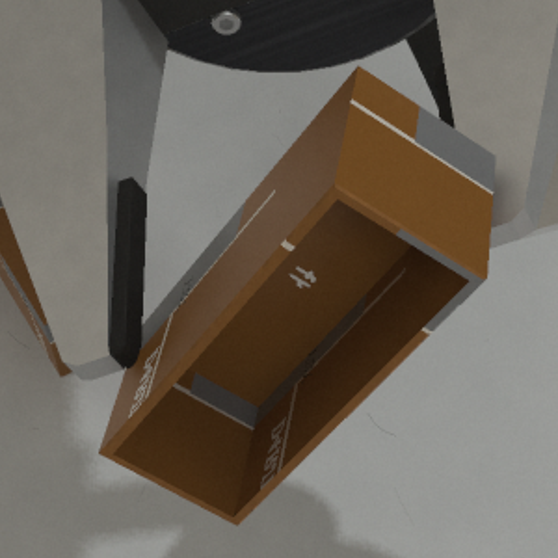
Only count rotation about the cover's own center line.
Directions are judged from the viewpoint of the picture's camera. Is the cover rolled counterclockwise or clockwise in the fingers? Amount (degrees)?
31° counterclockwise

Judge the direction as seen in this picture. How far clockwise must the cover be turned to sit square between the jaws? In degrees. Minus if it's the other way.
31

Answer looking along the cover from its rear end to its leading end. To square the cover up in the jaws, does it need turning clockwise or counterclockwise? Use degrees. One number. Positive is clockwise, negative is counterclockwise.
-31

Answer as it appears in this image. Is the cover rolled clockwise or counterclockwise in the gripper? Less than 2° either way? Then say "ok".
counterclockwise
